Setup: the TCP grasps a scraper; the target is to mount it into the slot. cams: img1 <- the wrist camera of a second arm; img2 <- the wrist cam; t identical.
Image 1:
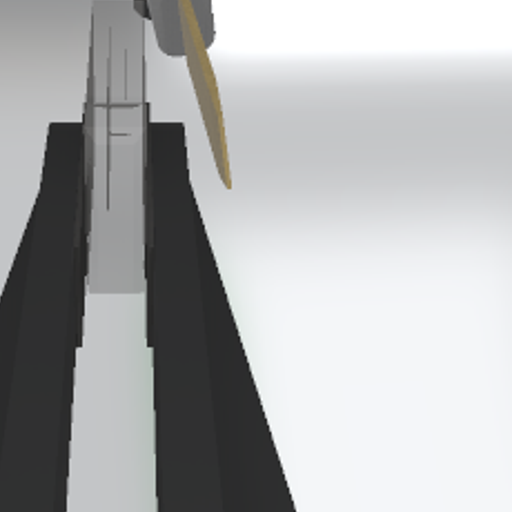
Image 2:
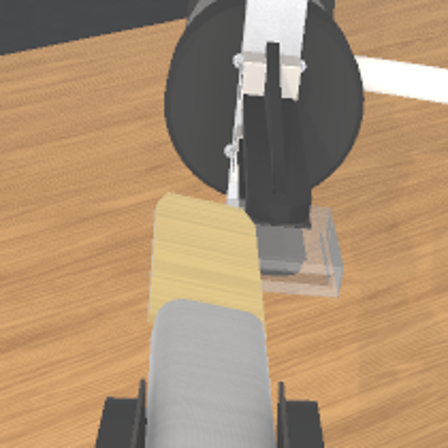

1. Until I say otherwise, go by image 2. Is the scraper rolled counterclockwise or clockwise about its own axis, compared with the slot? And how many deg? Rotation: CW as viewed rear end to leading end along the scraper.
clockwise, 9.1°
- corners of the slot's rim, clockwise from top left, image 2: (235, 268), (330, 277), (329, 287), (234, 279)
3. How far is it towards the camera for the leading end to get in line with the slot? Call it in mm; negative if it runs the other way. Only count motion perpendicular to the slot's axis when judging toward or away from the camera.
-23
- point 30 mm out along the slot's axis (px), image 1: (119, 2)
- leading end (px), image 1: (225, 153)
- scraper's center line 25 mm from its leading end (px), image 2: (206, 256)
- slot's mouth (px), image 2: (282, 278)
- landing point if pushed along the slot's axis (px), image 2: (205, 192)
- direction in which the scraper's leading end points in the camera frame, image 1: [0.10, 0.55, -0.83]
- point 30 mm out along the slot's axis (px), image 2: (288, 335)
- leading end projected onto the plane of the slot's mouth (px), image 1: (227, 172)
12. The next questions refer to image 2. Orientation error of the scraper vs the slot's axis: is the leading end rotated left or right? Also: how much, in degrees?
left, 1.5°
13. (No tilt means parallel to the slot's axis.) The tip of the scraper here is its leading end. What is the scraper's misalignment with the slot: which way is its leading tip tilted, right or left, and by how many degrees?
Left, 1.5 degrees
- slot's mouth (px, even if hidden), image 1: (118, 75)
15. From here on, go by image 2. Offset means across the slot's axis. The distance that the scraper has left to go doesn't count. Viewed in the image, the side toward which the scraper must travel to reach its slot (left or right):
Right
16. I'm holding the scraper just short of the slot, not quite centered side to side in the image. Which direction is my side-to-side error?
Leftward.
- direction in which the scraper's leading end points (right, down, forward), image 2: [-0.02, -0.60, 0.80]
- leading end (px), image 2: (205, 202)
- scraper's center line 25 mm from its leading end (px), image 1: (204, 84)
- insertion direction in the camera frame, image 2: [0.01, -0.51, 0.86]
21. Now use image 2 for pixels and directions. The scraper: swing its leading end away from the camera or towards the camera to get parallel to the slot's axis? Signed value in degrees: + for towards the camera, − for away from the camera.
-6.2
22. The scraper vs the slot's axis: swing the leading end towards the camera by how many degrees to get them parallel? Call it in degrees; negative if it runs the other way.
-6.2
